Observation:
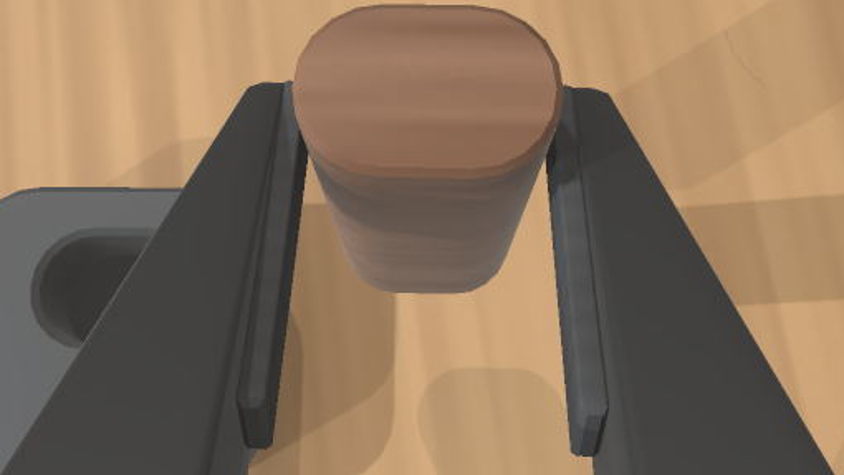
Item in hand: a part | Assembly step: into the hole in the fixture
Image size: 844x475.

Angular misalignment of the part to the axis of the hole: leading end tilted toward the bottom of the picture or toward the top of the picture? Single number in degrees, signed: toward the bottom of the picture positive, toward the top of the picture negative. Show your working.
Leading end at (425, 238)
50 mm back along its center line: (427, 101)
If it were straight, that would be at (428, 91)
The difference has a component of 9.7 px toward the bottom of the picture
At about 13.09 px/mm, that's 9.7 / 13.09 = 0.7 mm
Its rear end leans asin(0.7 / 50) = 1° that way, so its leading end points toward the top of the picture
Answer: -1

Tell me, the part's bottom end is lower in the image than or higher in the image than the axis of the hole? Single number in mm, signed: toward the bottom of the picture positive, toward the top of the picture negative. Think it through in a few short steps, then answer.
Leading end at (425, 238), hole at (116, 287)
Gap along the axis ≈ 9.4 mm
Pushed straight in, it lands at (425, 255)
Its miss has a component of 32.2 px toward the top of the picture
Scale that way ≈ 8.09 px/mm
Offset = 32.2 / 8.09 = 4.0 mm
Answer: -4.0

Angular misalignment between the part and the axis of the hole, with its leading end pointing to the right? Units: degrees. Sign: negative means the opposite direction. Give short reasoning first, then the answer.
Leading end at (425, 238)
50 mm back along its center line: (427, 101)
If it were straight, that would be at (428, 91)
The difference has a component of 1.3 px to the left
At about 13.87 px/mm, that's 1.3 / 13.87 = 0.1 mm
Its rear end leans asin(0.1 / 50) = 0° that way
Answer: 0

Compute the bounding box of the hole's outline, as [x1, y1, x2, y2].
[37, 234, 195, 342]

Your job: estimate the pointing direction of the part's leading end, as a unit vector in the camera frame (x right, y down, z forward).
[0.01, 0.28, 0.96]

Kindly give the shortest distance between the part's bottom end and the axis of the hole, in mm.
37.8
